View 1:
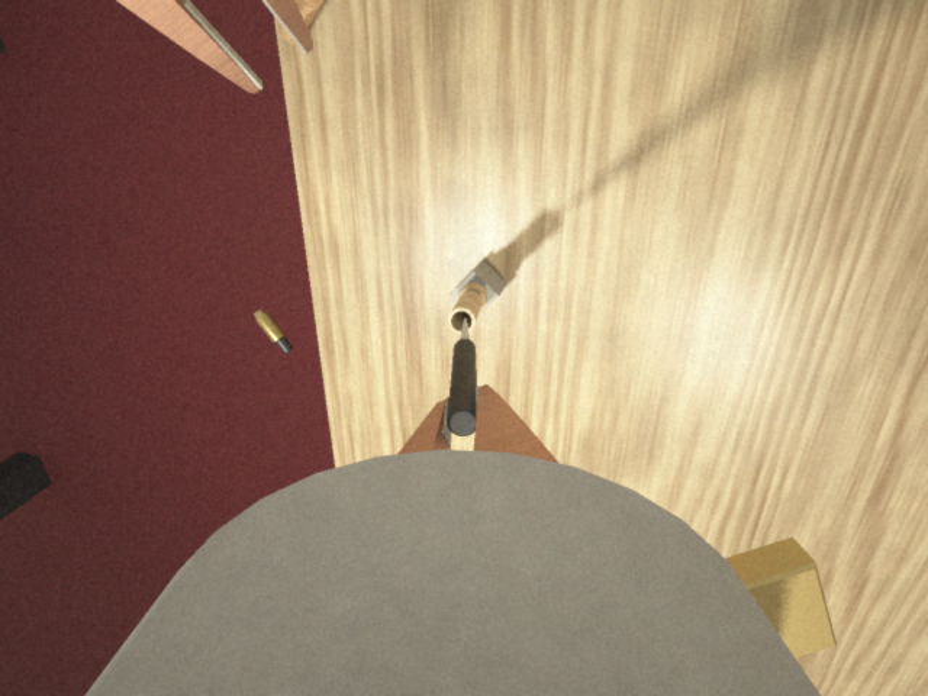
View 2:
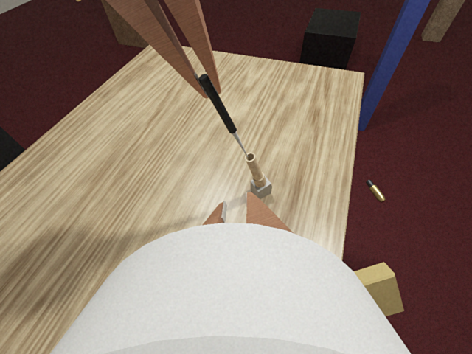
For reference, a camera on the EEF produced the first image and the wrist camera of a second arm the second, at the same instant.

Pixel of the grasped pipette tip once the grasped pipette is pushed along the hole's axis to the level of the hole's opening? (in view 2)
(248, 158)
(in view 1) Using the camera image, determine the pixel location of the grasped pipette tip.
(465, 319)
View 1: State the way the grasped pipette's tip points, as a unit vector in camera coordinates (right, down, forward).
[0.01, -0.29, 0.96]
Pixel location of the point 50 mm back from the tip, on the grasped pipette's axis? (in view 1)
(464, 345)
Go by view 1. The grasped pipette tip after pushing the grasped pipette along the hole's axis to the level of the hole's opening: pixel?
(465, 318)
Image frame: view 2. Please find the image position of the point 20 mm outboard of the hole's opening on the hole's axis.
(246, 148)
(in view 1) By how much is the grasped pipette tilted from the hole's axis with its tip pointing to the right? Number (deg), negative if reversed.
-5
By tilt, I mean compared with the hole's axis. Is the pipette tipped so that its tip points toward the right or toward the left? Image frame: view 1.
Its tip points toward the left.
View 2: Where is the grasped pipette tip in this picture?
(247, 156)
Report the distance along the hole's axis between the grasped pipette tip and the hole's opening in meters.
0.0028 m
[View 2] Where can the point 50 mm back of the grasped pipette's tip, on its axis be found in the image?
(234, 133)
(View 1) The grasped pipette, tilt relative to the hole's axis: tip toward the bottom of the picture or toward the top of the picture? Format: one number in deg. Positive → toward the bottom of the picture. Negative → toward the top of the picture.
-1
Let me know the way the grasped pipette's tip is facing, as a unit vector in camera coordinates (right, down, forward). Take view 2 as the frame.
[0.35, 0.50, 0.79]
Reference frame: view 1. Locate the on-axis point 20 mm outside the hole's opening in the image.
(457, 330)
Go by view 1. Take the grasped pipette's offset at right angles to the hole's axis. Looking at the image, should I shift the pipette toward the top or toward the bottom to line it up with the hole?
Shift it toward the bottom of the image.
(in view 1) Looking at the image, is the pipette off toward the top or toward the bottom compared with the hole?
It's off toward the top of the image.
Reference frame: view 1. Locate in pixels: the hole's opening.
(461, 321)
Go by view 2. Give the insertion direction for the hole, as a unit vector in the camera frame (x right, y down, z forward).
[0.27, 0.47, 0.84]
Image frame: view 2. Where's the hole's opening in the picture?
(250, 157)
